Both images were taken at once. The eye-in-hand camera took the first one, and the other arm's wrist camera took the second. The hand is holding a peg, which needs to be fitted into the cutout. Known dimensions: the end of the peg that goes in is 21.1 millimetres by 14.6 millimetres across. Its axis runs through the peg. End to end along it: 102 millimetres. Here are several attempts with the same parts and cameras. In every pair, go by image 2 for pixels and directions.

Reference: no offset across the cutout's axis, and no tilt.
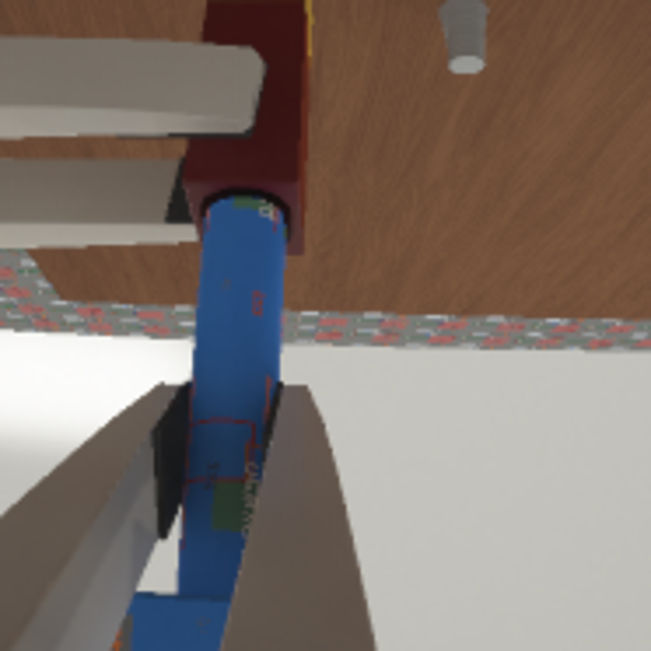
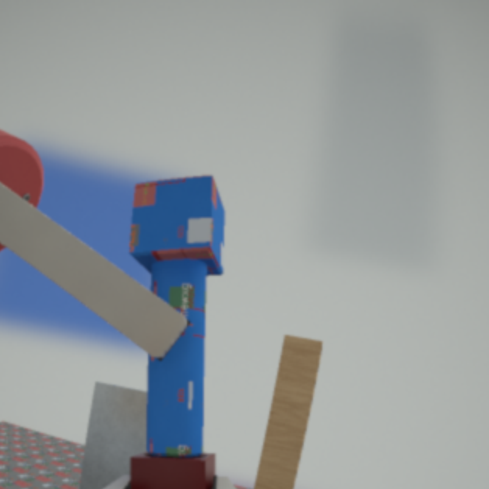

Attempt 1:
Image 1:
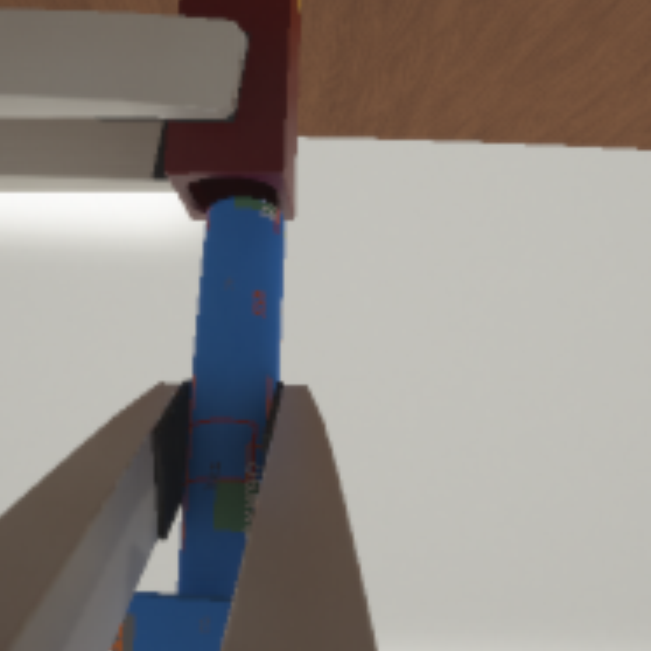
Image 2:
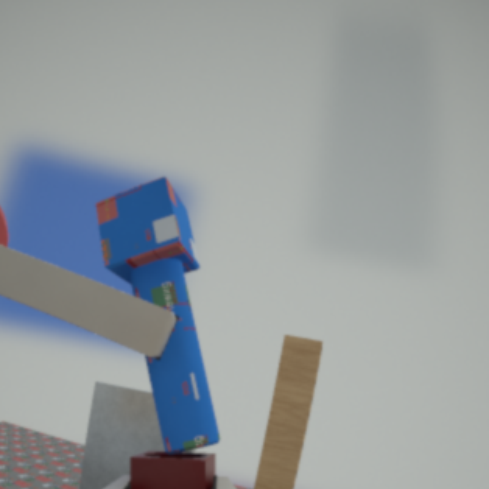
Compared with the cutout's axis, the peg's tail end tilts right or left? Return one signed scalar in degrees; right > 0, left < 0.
-13
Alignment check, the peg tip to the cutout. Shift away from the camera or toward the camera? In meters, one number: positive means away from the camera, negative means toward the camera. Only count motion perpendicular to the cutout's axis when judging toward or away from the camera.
-0.0001
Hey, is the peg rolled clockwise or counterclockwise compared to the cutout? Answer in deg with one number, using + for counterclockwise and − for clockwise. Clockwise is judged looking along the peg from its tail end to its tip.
-2
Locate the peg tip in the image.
[193, 448]
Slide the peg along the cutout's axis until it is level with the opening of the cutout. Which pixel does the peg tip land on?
[193, 455]

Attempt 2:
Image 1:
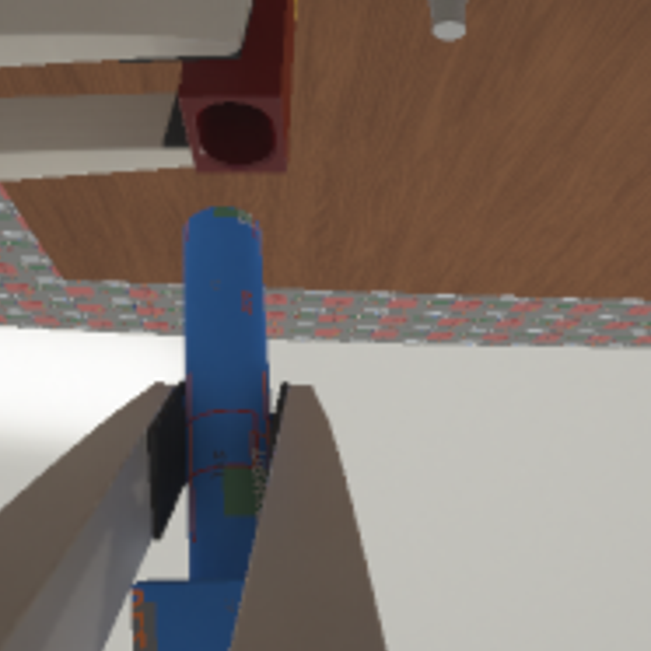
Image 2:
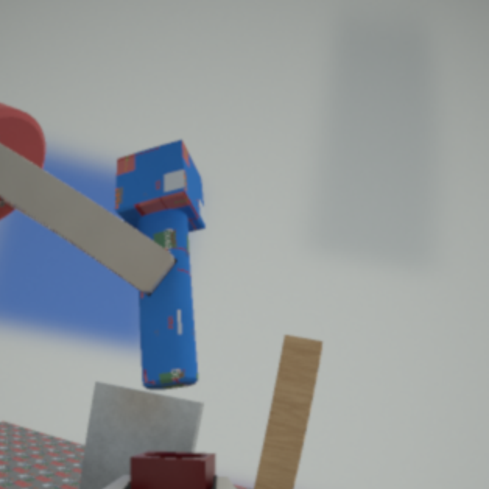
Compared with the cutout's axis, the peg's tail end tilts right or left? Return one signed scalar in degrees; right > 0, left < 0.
-5
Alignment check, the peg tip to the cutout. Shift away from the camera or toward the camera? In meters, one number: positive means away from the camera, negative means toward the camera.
0.0000
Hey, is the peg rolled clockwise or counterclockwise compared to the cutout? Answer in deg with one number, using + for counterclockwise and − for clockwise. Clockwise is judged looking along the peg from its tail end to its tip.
-5
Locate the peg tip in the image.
[170, 385]
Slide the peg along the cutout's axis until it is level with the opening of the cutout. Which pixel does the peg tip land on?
[169, 454]

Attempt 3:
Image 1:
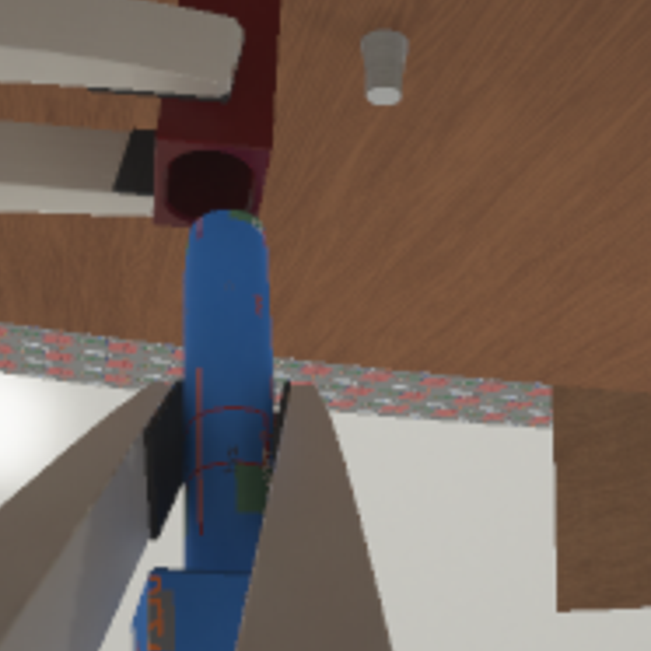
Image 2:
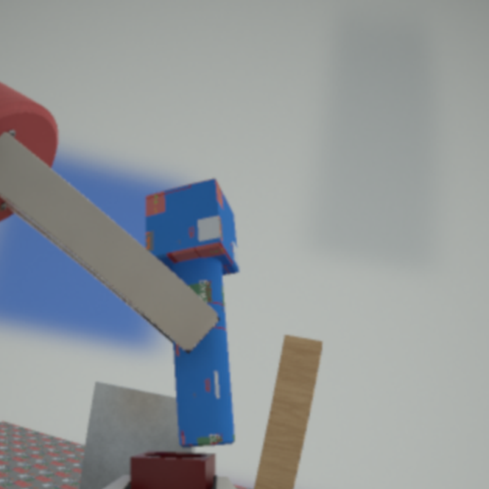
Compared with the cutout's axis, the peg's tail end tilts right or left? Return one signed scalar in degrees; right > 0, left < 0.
-5
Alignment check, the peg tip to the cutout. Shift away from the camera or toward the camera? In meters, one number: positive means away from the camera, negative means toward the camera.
-0.0015
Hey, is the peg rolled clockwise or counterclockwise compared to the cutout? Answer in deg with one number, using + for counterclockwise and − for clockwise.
-7
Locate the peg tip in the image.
[207, 445]
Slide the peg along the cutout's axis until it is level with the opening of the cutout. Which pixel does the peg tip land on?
[207, 454]

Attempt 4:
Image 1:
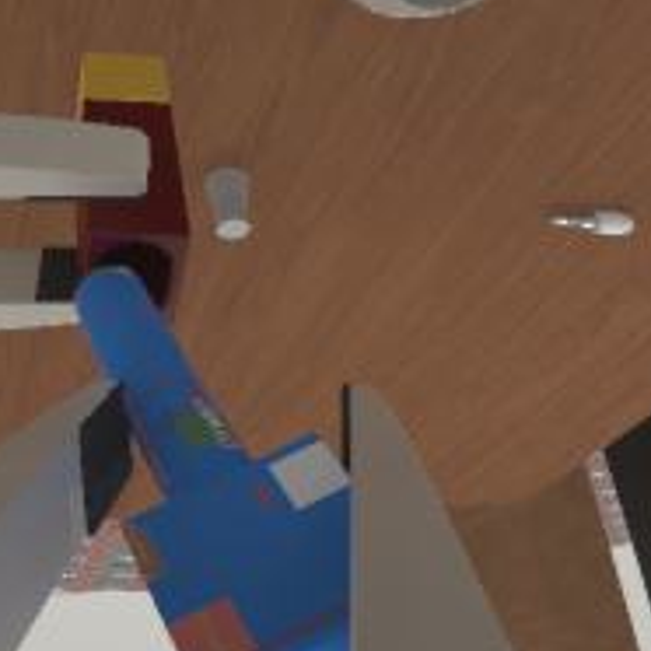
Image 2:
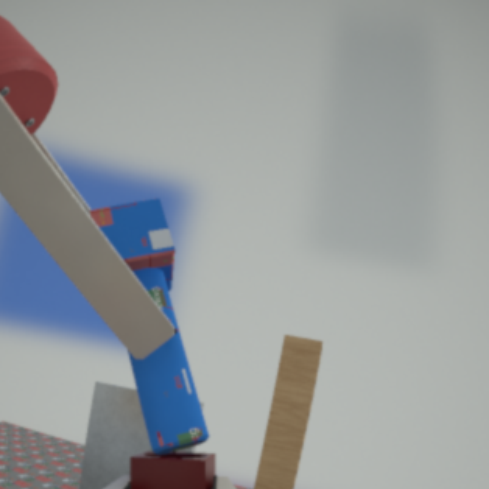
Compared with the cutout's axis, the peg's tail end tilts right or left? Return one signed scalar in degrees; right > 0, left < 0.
-16
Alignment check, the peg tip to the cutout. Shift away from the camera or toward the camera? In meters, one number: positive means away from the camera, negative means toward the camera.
+0.0051
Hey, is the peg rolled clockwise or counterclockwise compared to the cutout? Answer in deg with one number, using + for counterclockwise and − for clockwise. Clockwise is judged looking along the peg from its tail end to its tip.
+20
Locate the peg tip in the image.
[181, 447]
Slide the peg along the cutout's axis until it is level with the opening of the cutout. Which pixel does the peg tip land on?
[181, 456]
